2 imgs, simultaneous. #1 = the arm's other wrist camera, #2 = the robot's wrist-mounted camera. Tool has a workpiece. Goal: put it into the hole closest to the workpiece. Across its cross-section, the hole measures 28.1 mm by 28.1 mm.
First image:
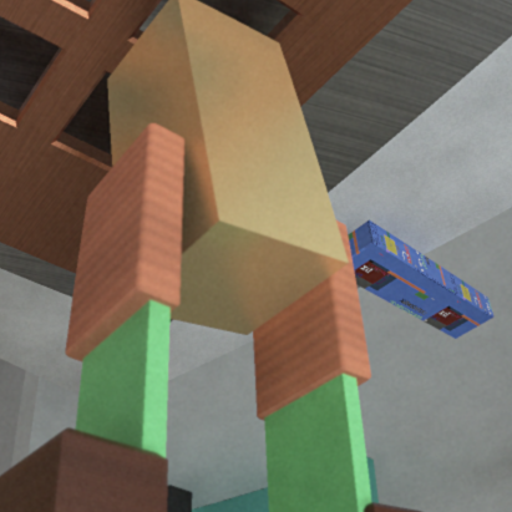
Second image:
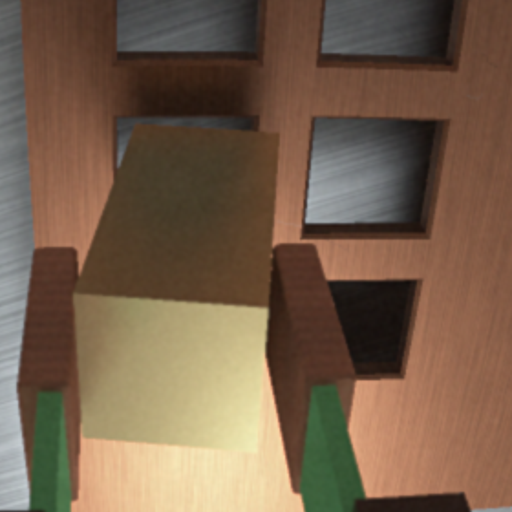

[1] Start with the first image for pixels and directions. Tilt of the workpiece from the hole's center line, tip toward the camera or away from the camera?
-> Toward
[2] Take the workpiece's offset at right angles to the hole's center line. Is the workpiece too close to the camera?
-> No.
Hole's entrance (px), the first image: (214, 27)
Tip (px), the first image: (193, 60)
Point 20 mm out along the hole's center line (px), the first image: (215, 76)
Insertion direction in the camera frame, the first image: [0.00, -0.75, 0.67]
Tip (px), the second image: (205, 191)
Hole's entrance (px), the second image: (184, 180)
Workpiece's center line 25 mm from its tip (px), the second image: (191, 258)
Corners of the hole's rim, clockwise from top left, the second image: (117, 120), (254, 119), (247, 236), (118, 238)
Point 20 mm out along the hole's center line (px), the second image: (190, 228)
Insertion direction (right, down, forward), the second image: [-0.10, -0.58, 0.81]
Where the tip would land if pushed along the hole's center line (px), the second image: (200, 163)
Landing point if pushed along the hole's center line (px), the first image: (193, 31)
